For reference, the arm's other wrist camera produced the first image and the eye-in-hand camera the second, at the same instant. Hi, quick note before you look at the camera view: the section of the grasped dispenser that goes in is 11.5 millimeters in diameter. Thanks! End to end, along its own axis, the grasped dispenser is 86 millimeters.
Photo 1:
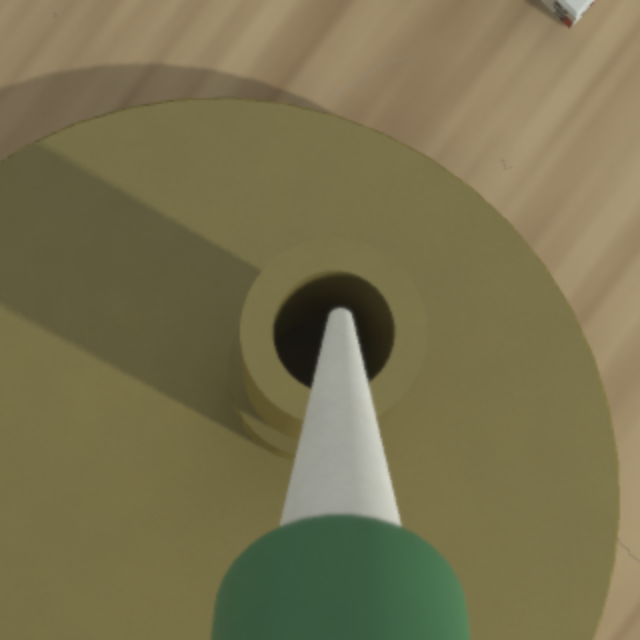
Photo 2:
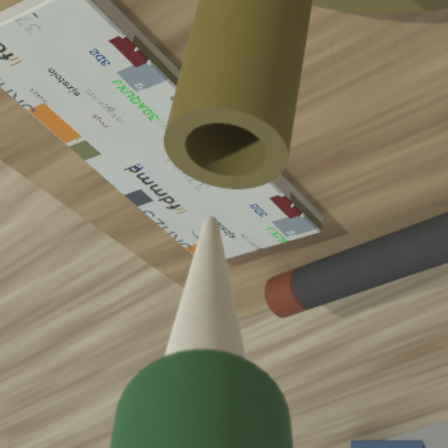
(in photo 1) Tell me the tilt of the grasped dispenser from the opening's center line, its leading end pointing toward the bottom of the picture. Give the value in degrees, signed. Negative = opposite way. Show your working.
Leading end at (340, 319)
50 mm back along its center line: (340, 618)
If it were straight, that would be at (378, 240)
The difference has a component of 373.7 px toward the bottom of the picture
At about 14.36 px/mm, that's 373.7 / 14.36 = 26.0 mm
Its tail end leans asin(26.0 / 50) = 31° that way, so its leading end points toward the top of the picture
Answer: -31
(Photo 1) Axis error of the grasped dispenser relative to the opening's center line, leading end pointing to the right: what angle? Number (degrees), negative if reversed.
3
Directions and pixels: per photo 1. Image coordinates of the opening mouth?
(333, 332)
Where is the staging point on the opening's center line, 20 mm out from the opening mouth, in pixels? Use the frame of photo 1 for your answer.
(344, 310)
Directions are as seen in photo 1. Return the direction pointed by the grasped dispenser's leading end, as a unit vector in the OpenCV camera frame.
[0.00, -0.54, 0.84]
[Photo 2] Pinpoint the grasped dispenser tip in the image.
(211, 224)
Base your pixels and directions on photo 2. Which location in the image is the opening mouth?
(225, 150)
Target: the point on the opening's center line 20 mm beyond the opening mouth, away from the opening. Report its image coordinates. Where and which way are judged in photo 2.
(203, 256)
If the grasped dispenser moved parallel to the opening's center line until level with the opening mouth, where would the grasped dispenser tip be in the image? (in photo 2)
(226, 149)
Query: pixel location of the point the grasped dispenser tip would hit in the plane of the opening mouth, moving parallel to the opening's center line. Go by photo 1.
(333, 333)
